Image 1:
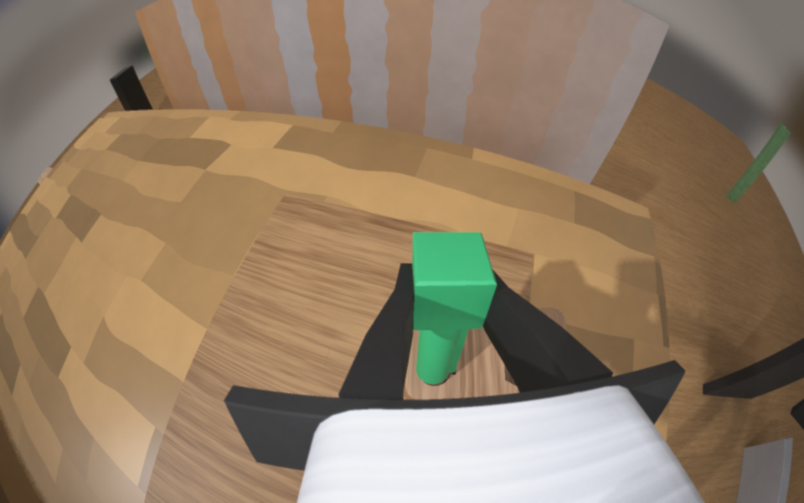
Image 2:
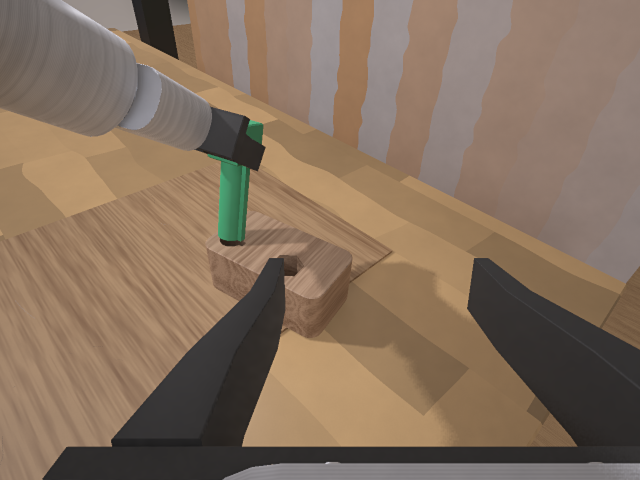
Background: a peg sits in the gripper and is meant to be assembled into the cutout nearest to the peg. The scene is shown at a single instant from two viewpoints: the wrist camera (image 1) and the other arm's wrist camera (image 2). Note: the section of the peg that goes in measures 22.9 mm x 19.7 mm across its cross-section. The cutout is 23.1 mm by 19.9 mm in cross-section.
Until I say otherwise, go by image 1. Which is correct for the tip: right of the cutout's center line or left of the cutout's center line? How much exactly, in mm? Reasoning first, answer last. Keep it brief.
Tip at (432, 369), cutout at (434, 370)
Gap along the axis ≈ 2.5 mm
Pushed straight in, it lands at (432, 370)
Its miss has a component of 2.5 px left
Scale that way ≈ 1.65 px/mm
Offset = 2.5 / 1.65 = 1.5 mm
Answer: 1.5 mm left

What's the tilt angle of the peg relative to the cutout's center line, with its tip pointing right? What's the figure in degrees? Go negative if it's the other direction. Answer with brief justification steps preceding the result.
Tip at (432, 369)
50 mm back along its center line: (441, 323)
If it were straight, that would be at (445, 349)
The difference has a component of 2.1 px left
At about 2.19 px/mm, that's 2.1 / 2.19 = 1.0 mm
Its top leans asin(1.0 / 50) = 1° that way, so its tip points right
Answer: 1

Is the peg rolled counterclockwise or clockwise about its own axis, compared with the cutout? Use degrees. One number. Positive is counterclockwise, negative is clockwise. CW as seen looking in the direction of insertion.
3

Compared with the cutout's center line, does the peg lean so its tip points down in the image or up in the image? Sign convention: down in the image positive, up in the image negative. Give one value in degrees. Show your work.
Tip at (432, 369)
50 mm back along its center line: (441, 323)
If it were straight, that would be at (445, 349)
The difference has a component of 27.5 px up in the image
At about 2.1 px/mm, that's 27.5 / 2.1 = 13.1 mm
Its top leans asin(13.1 / 50) = 15° that way, so its tip points down in the image
Answer: 15
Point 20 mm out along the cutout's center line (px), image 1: (439, 363)
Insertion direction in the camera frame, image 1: [-0.02, 0.54, 0.84]
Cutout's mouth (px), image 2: (232, 238)
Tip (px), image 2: (230, 236)
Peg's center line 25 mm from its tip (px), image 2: (231, 207)
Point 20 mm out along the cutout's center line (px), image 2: (229, 219)
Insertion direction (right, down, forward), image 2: [-0.05, 0.76, 0.65]
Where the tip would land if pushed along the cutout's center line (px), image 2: (230, 238)
